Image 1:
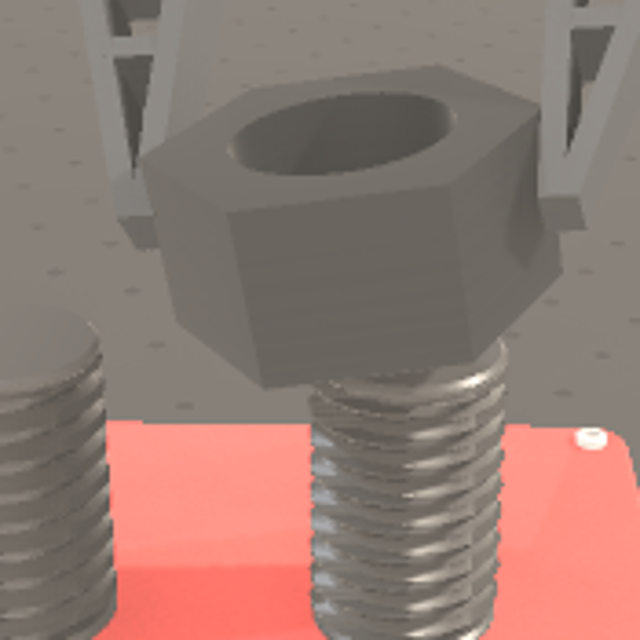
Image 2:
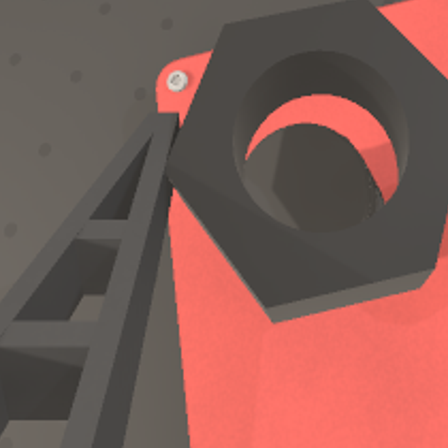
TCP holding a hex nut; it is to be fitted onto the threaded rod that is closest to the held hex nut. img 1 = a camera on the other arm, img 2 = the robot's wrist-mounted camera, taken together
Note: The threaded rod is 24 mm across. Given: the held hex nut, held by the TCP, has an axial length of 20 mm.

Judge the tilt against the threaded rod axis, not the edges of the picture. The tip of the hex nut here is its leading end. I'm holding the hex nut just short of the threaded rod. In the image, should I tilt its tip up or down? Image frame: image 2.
Up

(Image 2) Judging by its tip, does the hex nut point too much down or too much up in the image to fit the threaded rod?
down

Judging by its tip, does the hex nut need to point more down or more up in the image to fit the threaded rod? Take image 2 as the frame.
up

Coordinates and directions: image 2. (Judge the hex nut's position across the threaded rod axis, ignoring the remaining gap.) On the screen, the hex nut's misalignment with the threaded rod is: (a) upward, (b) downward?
(a) upward

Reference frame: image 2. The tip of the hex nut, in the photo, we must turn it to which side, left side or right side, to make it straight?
right

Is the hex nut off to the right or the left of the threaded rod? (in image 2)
It's off to the right.

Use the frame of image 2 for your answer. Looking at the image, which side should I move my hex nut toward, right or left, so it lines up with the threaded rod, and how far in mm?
Left, 4.1 mm
